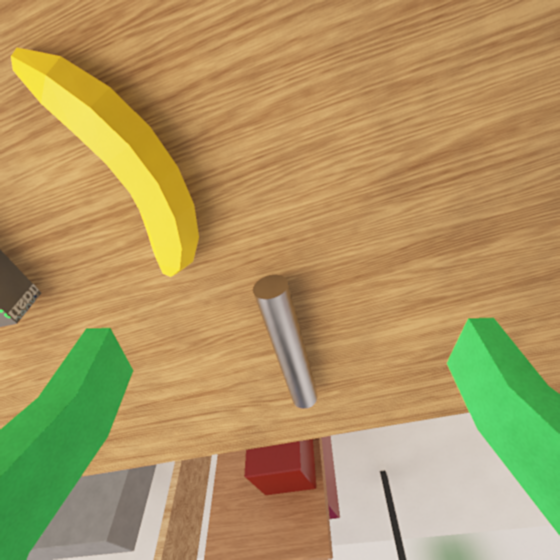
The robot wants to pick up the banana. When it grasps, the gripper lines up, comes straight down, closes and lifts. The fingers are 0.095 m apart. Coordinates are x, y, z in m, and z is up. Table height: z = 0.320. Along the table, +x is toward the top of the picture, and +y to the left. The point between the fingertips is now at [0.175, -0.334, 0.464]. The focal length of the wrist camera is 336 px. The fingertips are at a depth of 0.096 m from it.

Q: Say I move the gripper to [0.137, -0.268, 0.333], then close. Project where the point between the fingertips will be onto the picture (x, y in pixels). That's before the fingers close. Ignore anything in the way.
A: [180, 222]

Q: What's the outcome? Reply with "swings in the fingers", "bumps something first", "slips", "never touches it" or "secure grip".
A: secure grip

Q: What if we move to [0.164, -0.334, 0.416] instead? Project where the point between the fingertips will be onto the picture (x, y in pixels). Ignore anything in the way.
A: [283, 269]

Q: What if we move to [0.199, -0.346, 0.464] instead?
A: [338, 283]

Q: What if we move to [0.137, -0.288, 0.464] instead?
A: [157, 413]

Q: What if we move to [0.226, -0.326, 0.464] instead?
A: [249, 172]

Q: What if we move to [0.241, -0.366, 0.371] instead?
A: [369, 32]

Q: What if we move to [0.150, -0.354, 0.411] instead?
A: [327, 287]

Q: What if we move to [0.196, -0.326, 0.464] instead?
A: [257, 290]
